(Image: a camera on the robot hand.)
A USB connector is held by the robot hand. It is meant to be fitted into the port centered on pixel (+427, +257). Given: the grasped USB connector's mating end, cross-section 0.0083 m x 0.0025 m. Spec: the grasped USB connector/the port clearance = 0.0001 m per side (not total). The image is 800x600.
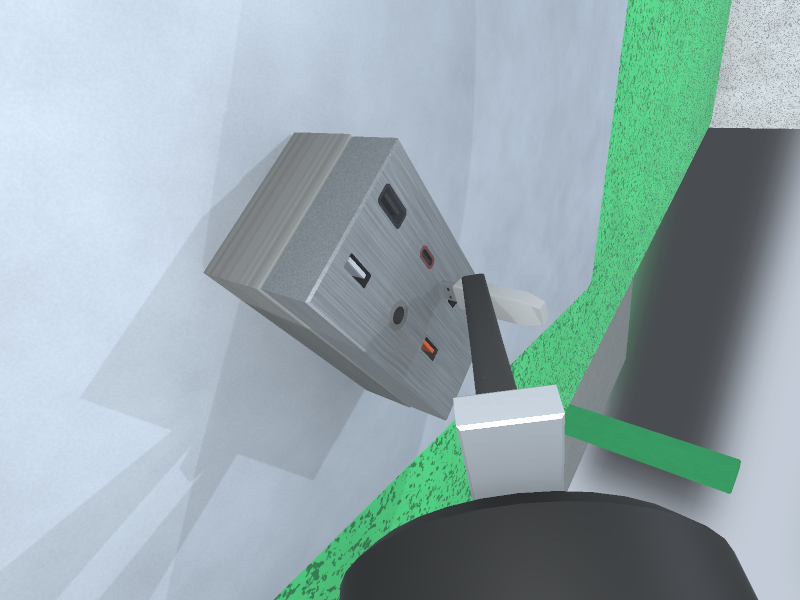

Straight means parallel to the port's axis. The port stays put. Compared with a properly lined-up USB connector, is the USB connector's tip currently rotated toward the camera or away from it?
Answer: The tip is rotated 7.5° away from the camera.

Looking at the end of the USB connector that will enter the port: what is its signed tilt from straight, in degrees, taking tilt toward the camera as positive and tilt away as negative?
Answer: -7.5°

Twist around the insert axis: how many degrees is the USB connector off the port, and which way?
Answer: 21.1°, clockwise

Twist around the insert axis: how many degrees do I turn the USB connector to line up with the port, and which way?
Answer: 21.1°, counterclockwise

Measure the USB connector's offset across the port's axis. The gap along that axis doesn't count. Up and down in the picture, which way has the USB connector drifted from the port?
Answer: Down

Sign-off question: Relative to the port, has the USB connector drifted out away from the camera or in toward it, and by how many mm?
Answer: Out away from the camera, 13.4 mm
